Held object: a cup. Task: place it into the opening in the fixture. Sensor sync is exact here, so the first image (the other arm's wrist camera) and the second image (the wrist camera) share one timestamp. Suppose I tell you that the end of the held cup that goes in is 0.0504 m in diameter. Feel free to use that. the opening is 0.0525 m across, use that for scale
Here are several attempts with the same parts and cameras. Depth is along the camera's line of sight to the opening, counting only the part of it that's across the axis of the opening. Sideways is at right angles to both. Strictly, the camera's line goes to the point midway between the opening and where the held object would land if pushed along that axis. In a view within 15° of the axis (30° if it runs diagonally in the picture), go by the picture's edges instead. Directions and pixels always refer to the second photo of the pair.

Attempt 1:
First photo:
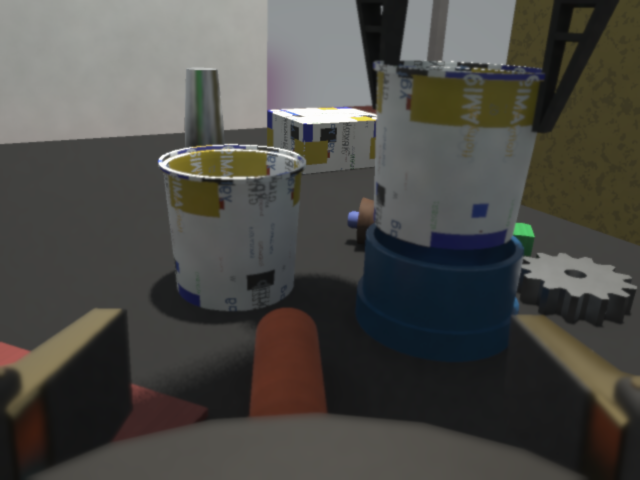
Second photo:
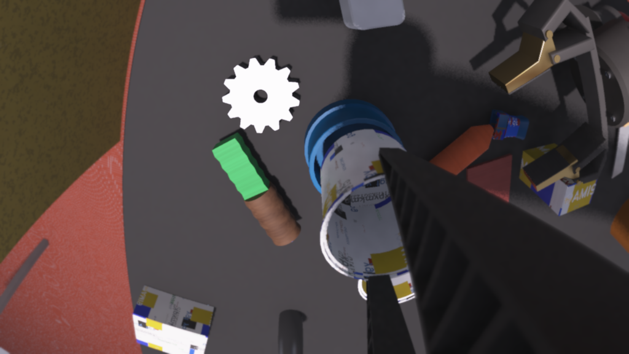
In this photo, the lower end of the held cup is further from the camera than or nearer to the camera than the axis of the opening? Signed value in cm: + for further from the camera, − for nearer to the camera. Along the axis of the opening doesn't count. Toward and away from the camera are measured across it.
0.12
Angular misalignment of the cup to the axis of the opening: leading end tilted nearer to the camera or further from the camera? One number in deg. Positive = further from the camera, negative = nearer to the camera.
0
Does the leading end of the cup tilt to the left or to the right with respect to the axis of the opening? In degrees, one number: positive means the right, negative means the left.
0
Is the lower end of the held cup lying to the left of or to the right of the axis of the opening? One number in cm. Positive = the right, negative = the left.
0.21

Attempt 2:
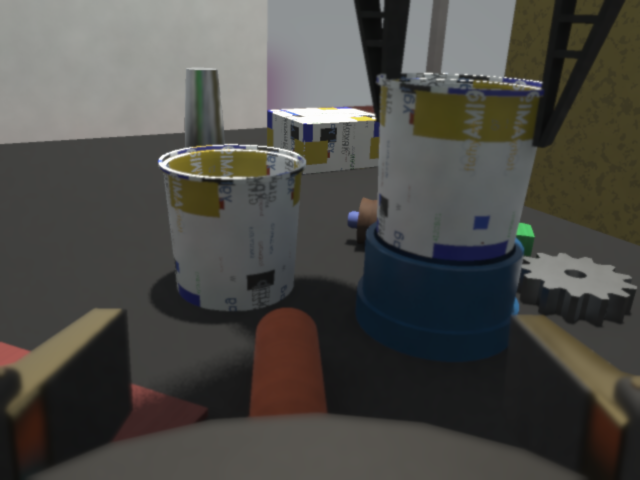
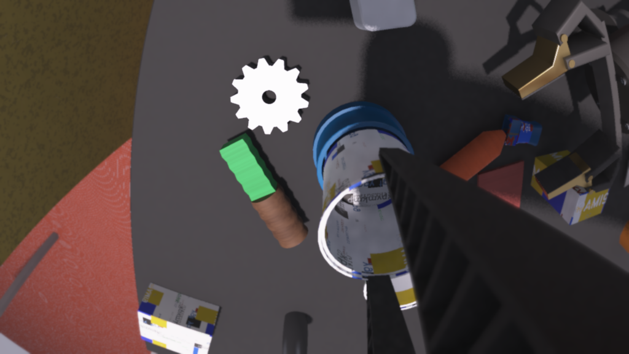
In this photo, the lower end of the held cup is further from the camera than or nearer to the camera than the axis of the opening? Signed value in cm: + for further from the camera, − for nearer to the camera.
0.00
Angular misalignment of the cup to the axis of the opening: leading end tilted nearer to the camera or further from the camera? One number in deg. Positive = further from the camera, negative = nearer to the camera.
0
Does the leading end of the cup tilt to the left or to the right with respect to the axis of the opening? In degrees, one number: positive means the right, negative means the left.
0
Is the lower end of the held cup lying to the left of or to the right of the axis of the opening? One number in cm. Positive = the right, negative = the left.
0.00

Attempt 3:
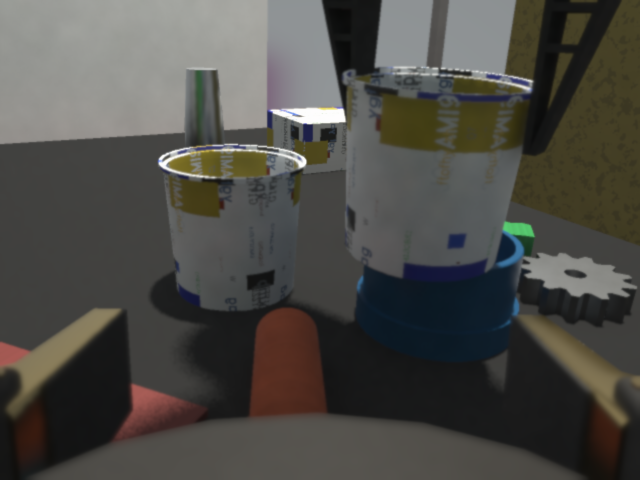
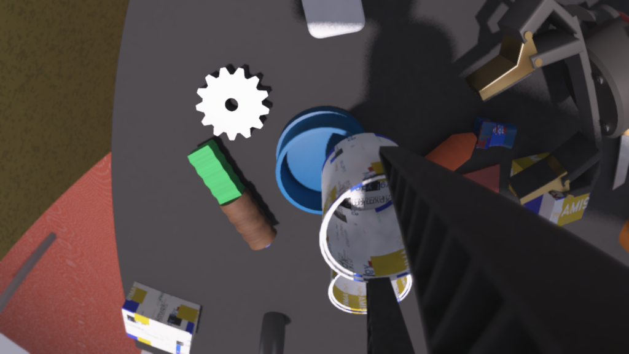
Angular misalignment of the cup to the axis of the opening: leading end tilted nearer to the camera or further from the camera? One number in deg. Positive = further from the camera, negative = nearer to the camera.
1
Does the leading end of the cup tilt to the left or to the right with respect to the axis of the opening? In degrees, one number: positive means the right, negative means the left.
-2
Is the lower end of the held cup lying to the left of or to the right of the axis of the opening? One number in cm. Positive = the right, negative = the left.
2.25

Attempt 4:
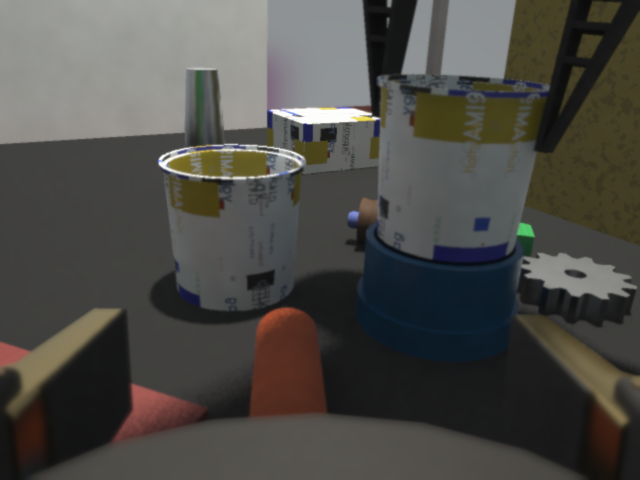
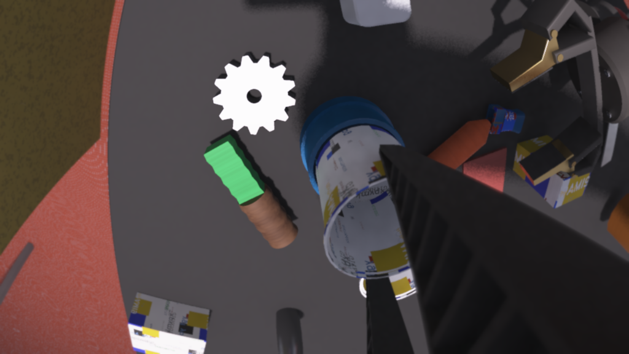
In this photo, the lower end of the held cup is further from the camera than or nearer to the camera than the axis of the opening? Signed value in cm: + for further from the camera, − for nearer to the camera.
-0.01
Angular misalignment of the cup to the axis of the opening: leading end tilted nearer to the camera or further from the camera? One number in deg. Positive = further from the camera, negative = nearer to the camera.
0
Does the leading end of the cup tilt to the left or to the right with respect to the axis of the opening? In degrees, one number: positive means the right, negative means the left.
0
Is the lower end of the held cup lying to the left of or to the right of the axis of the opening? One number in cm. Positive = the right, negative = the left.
0.03
